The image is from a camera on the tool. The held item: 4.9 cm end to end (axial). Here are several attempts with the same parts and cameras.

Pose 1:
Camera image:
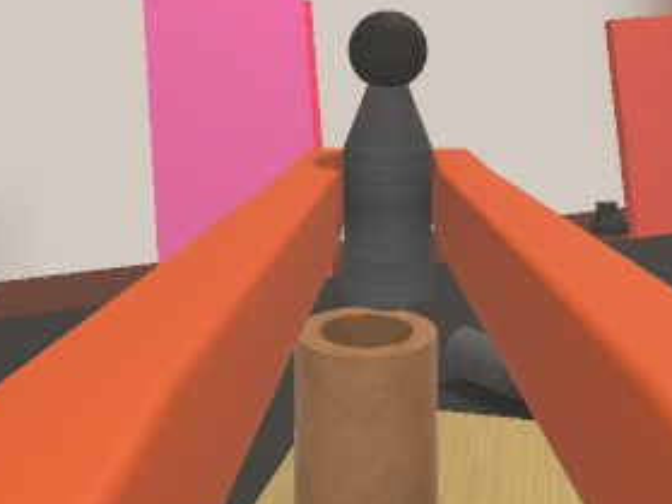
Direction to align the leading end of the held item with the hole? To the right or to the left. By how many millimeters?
3.9 mm left

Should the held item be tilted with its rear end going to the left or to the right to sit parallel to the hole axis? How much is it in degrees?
0 degrees

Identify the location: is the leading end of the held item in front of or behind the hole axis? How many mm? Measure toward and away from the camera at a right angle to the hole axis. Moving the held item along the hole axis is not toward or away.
16.7 mm in front

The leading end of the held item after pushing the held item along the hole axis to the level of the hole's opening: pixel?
(387, 364)

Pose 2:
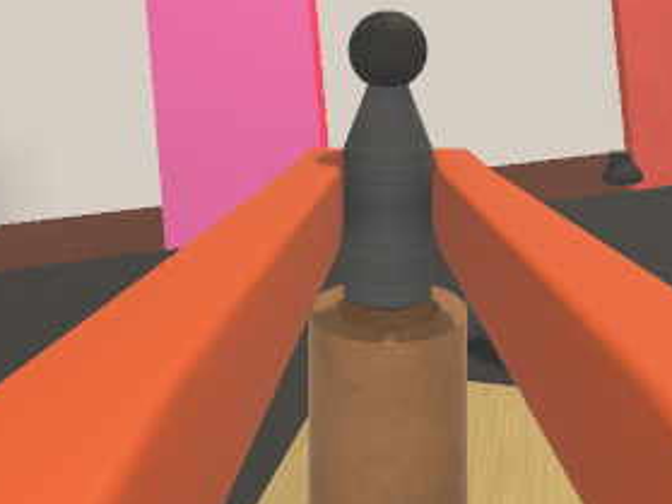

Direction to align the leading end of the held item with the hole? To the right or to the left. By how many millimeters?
0.0 mm

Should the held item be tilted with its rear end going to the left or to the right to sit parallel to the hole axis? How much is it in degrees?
0 degrees

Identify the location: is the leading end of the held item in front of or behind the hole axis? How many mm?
0.0 mm

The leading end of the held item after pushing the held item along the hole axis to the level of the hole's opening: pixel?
(387, 307)

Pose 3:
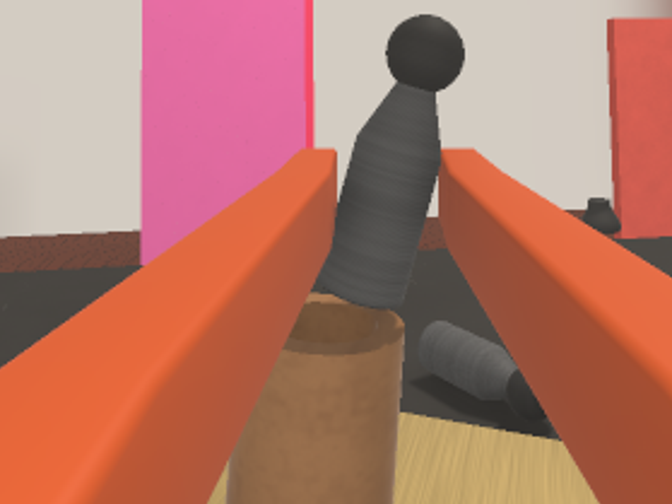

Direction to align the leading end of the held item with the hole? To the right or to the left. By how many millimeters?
5.8 mm left

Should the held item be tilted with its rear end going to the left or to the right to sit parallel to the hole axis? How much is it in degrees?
12 degrees left

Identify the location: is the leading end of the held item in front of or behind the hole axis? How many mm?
3.7 mm behind

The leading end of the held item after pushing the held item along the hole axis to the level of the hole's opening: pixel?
(357, 315)

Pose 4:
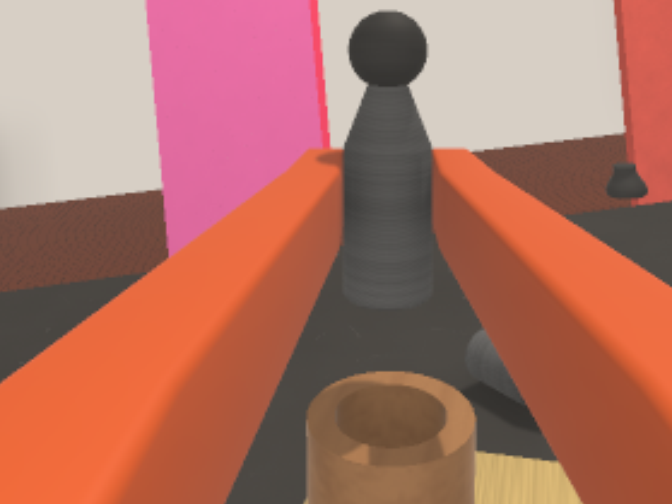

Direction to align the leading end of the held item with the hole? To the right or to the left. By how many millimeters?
0.4 mm right

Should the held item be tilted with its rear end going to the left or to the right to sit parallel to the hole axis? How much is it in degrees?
0 degrees

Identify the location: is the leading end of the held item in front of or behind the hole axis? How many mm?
7.9 mm behind

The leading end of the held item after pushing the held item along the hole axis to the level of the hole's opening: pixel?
(388, 388)

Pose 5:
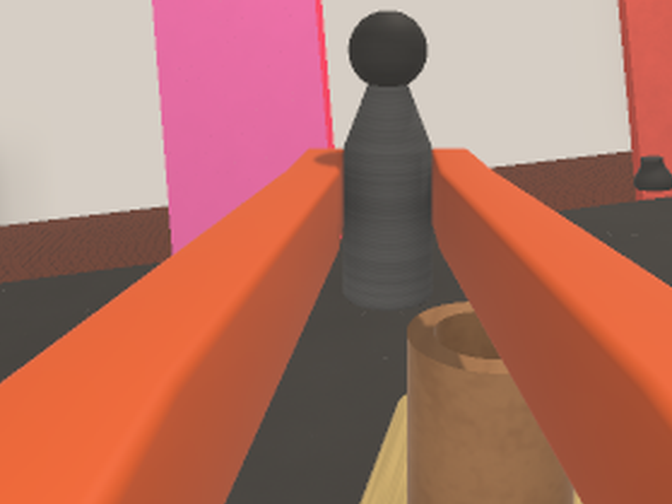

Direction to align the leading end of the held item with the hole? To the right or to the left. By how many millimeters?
17.2 mm right

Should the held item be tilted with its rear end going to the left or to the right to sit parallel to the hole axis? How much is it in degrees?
0 degrees

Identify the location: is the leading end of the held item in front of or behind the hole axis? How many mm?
3.8 mm behind

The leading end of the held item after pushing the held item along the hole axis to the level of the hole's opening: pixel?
(387, 320)

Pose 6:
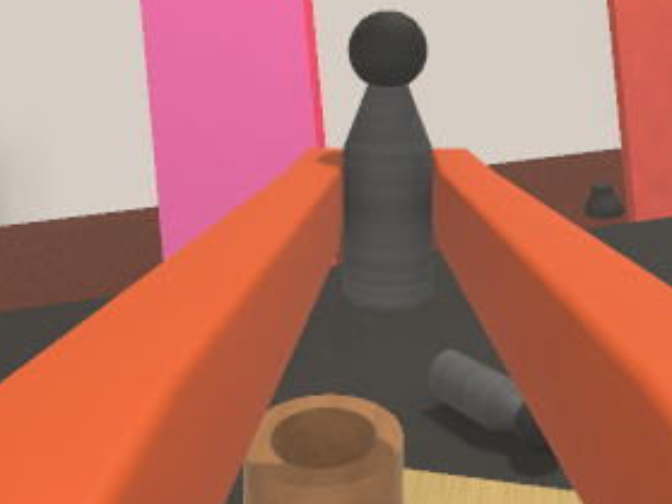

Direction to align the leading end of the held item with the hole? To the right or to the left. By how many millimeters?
11.3 mm left

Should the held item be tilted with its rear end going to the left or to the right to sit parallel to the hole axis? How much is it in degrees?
0 degrees

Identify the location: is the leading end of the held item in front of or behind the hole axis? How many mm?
0.6 mm behind

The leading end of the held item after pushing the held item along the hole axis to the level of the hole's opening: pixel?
(388, 432)

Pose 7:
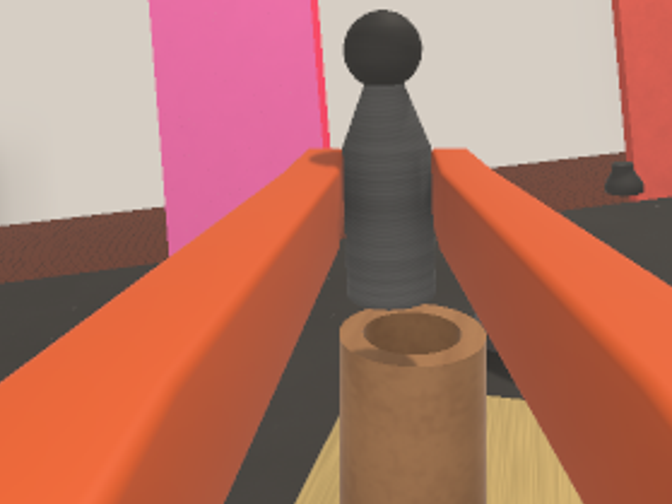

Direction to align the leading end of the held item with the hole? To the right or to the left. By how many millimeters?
3.7 mm right

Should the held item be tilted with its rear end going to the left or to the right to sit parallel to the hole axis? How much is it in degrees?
2 degrees right

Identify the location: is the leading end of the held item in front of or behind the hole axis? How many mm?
11.0 mm in front

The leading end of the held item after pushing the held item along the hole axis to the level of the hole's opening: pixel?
(391, 359)

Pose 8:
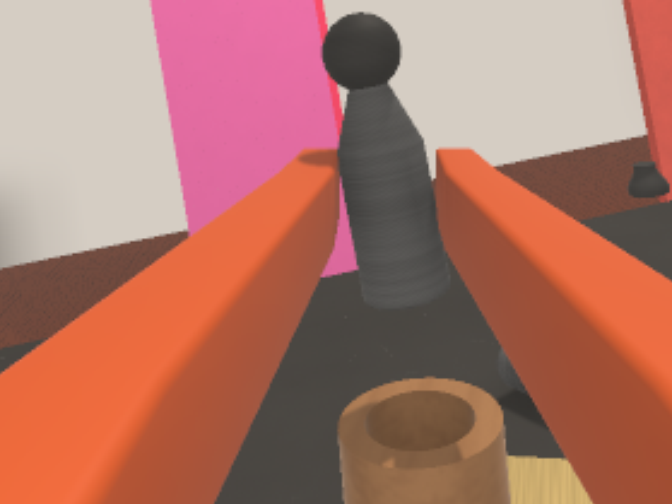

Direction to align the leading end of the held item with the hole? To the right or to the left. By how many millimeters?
0.2 mm right

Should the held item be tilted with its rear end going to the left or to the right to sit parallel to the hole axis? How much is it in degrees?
6 degrees right

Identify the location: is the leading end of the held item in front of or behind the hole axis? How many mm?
5.1 mm behind

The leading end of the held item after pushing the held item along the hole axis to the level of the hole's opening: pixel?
(417, 402)
